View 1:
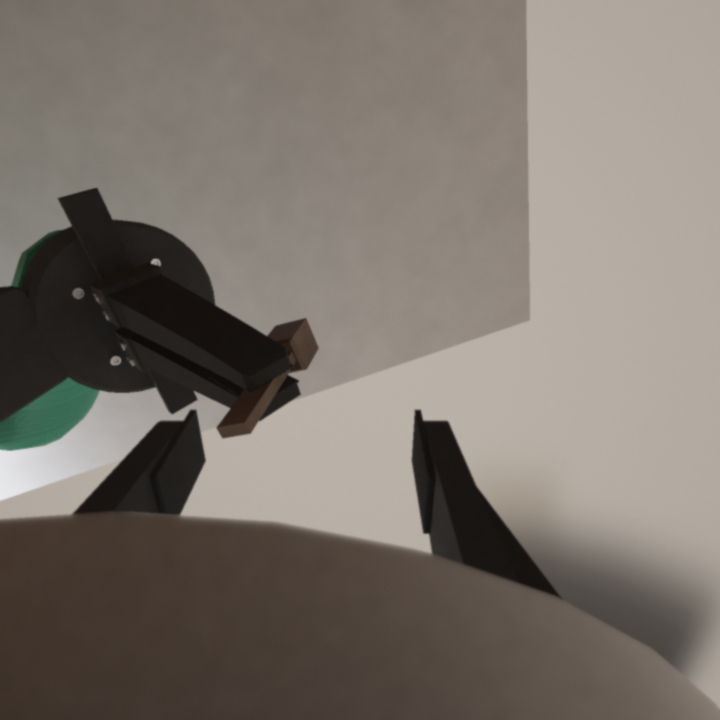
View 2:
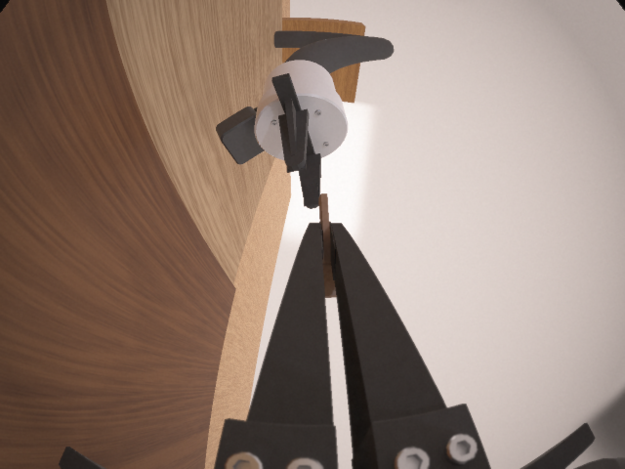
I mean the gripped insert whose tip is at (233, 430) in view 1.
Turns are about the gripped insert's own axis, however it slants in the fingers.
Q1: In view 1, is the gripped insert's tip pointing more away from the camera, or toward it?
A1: toward
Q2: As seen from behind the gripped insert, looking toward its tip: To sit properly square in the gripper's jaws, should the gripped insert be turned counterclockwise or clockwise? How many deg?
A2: counterclockwise, 8°
